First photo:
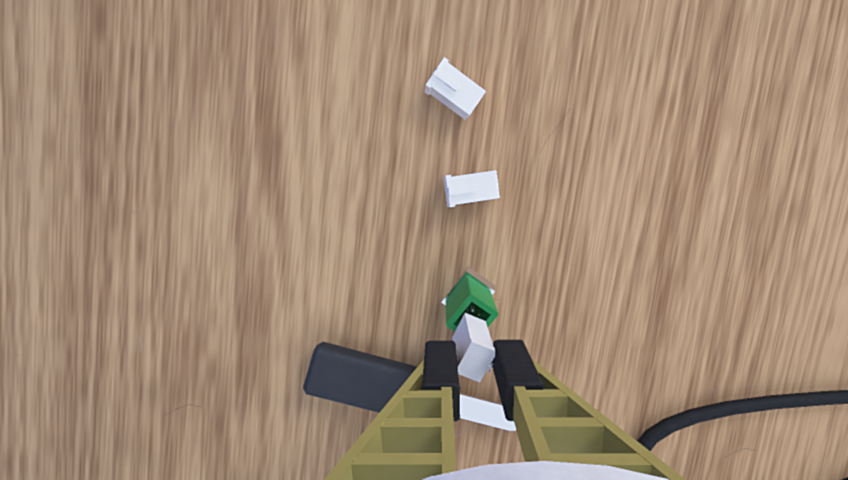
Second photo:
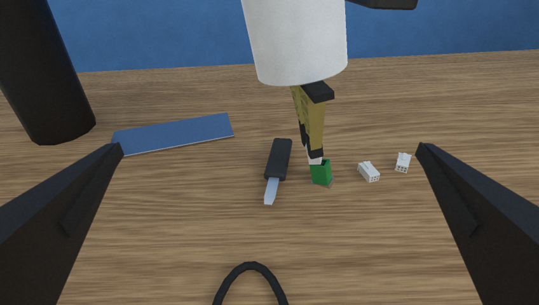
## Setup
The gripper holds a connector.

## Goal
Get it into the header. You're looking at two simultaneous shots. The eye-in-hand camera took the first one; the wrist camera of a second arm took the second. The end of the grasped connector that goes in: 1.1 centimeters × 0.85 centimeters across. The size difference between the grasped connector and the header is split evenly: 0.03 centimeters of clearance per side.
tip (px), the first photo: (468, 328)
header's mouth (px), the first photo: (472, 319)
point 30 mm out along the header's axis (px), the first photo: (480, 367)
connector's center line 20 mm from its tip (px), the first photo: (475, 361)
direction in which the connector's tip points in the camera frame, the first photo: [0.01, -0.28, 0.96]
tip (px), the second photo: (315, 161)
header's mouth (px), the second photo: (319, 162)
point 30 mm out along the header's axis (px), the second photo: (315, 135)
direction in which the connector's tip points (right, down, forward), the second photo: [0.24, 0.80, 0.55]
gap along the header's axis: 0.7 mm
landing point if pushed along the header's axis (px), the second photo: (315, 162)
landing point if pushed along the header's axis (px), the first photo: (468, 327)
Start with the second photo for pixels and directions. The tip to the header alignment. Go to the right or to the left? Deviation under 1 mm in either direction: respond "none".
right
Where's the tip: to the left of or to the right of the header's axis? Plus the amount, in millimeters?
left, 3.6 mm
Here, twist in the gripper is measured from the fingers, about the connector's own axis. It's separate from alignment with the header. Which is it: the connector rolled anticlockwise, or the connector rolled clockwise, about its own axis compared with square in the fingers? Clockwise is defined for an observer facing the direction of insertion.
clockwise
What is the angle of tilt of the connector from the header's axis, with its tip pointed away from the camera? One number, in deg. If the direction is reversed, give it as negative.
2.5
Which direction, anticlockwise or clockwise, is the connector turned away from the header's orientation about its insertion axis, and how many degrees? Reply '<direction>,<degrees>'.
anticlockwise,11.7
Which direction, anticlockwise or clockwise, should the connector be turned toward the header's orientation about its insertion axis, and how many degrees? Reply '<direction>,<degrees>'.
clockwise,11.7
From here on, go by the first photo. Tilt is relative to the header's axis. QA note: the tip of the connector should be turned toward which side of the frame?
Right
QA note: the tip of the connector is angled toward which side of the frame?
Left
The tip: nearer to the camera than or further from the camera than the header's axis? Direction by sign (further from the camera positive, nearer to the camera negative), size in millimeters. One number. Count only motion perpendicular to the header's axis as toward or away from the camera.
3.2
